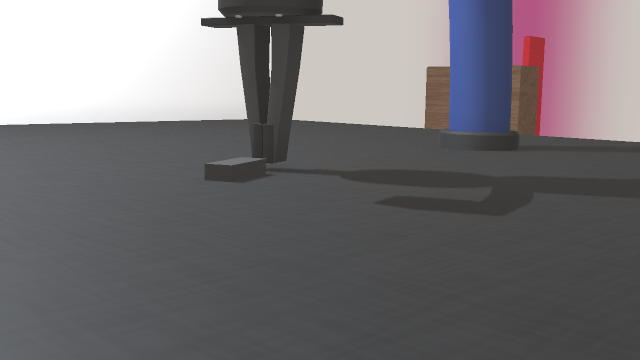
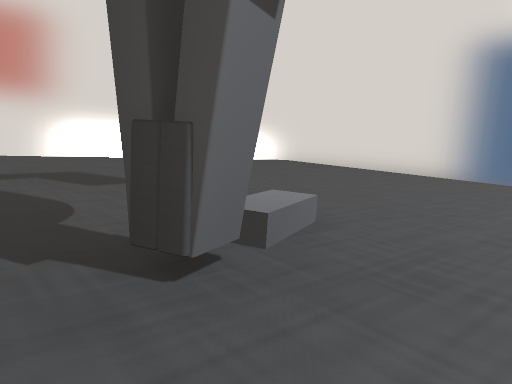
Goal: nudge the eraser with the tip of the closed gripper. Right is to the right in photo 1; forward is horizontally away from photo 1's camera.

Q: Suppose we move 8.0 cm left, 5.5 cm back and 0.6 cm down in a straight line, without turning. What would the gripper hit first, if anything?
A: The eraser
